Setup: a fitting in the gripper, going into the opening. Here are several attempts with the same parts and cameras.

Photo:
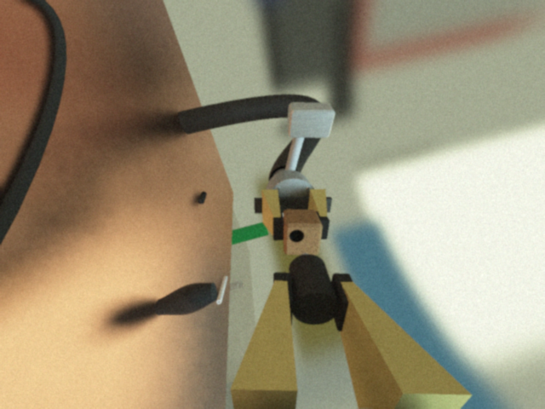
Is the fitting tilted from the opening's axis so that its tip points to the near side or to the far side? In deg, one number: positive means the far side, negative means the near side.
0.0
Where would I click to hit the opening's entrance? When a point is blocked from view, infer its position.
(296, 236)

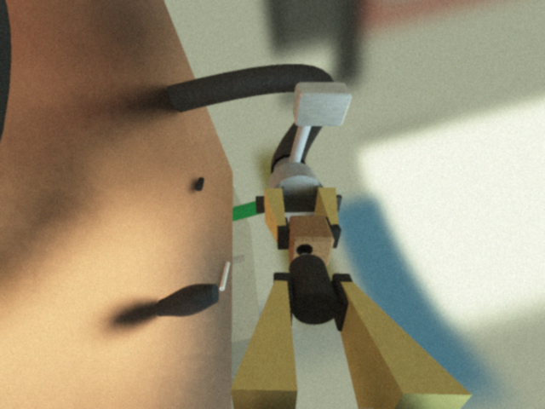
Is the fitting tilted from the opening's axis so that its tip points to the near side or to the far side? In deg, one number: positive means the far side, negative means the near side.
7.6
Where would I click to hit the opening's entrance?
(304, 250)

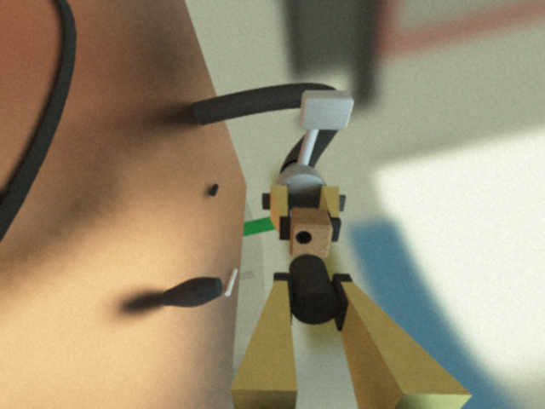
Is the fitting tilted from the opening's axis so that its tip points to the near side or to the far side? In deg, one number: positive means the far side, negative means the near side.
1.6
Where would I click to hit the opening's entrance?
(303, 237)

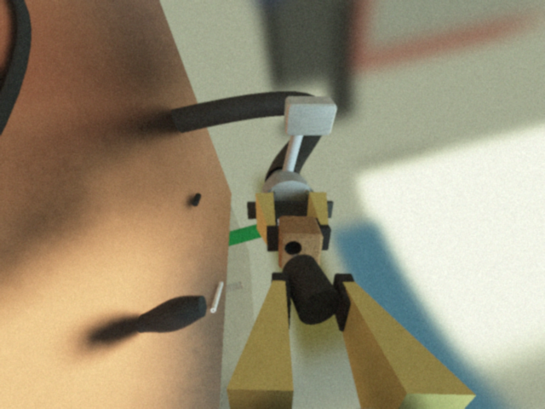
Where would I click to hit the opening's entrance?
(293, 248)

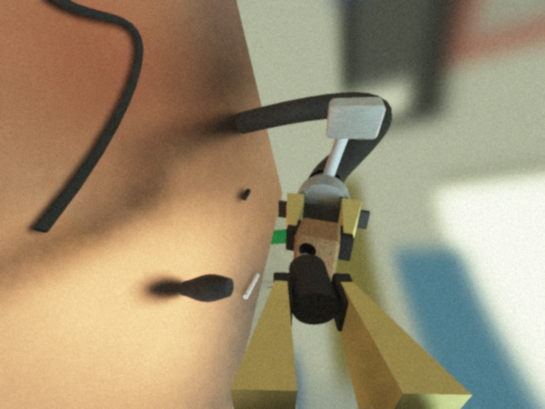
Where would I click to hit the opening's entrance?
(307, 250)

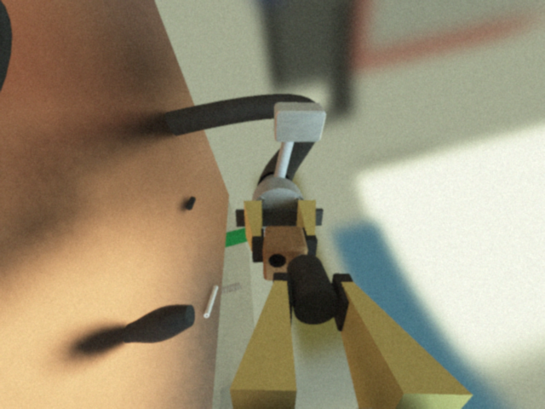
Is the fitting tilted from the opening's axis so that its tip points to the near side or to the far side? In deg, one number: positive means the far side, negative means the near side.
1.9
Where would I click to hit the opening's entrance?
(277, 260)

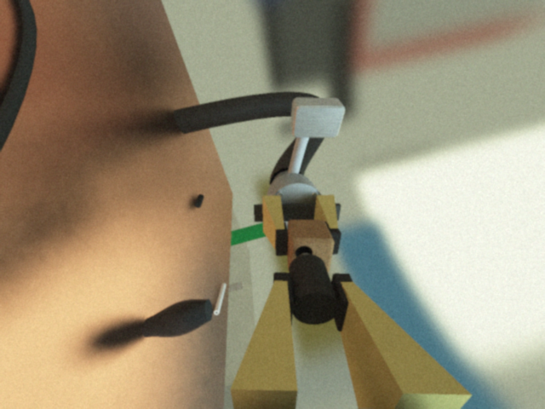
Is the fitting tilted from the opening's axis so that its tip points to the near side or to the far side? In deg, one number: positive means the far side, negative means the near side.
0.0
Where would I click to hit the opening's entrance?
(303, 253)
